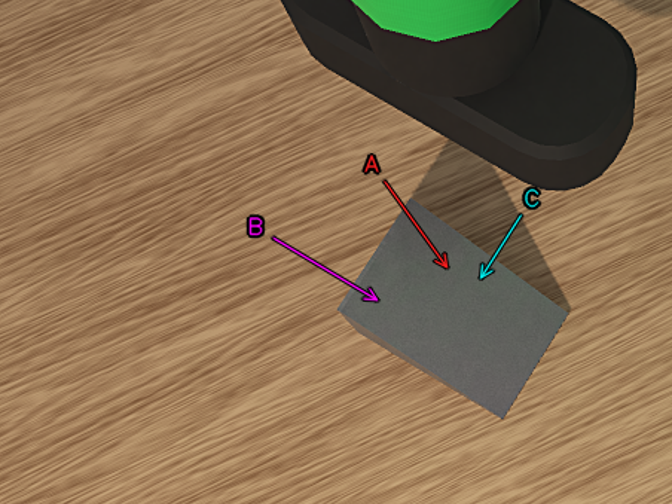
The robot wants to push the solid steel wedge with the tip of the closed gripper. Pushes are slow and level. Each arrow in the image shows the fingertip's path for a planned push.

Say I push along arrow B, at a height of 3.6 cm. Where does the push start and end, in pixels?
From (273, 238) to (376, 299)

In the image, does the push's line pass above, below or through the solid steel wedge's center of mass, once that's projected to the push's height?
Below it

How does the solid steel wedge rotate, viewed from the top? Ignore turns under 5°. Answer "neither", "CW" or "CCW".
CCW
